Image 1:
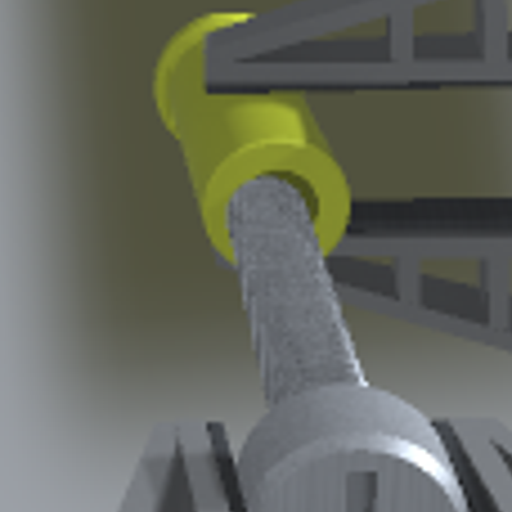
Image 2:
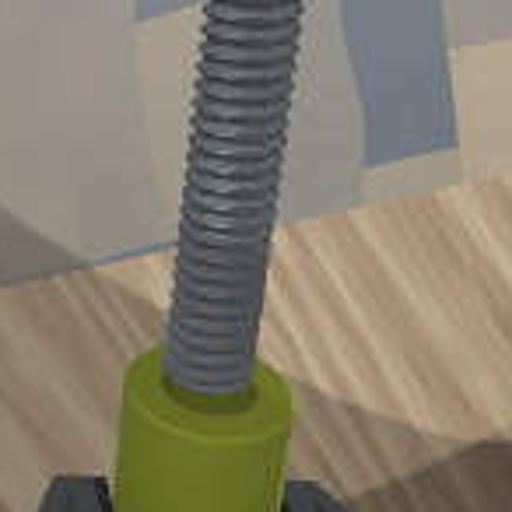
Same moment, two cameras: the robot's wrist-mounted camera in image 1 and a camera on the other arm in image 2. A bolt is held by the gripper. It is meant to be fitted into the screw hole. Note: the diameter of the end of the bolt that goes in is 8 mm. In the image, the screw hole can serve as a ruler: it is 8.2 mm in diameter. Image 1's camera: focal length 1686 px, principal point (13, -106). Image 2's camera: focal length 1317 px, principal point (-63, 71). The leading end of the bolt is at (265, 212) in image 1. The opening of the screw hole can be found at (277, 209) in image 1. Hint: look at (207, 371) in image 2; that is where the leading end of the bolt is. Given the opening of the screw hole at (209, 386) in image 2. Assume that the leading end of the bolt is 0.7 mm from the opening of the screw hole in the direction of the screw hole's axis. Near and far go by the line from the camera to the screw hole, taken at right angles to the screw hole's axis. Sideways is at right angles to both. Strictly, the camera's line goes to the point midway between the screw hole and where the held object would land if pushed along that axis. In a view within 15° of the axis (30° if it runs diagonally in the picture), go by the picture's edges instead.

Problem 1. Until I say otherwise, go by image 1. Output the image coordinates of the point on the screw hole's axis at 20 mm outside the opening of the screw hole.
(314, 302)
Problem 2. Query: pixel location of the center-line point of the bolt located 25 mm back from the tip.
(299, 331)
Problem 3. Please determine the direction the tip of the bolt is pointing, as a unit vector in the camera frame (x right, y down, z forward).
[0.03, -0.22, 0.98]
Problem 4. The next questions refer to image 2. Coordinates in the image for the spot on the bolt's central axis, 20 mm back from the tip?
(234, 161)
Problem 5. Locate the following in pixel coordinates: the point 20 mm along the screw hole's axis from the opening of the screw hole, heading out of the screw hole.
(234, 179)
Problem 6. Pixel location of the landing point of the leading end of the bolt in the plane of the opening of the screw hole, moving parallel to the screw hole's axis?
(206, 378)
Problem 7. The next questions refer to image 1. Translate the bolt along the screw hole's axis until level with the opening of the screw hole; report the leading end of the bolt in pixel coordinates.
(264, 209)
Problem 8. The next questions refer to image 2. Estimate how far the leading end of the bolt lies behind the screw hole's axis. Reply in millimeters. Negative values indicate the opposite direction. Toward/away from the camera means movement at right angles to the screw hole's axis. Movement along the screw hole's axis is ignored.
+1.2
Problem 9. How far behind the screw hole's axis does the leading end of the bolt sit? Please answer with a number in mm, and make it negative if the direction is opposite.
+1.2
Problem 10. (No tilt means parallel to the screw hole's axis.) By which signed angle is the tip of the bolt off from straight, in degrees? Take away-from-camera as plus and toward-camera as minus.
-2°
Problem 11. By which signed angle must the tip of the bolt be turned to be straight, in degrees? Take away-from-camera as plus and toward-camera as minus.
+2°
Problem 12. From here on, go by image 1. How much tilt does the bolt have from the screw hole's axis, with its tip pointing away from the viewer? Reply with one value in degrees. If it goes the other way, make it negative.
+1
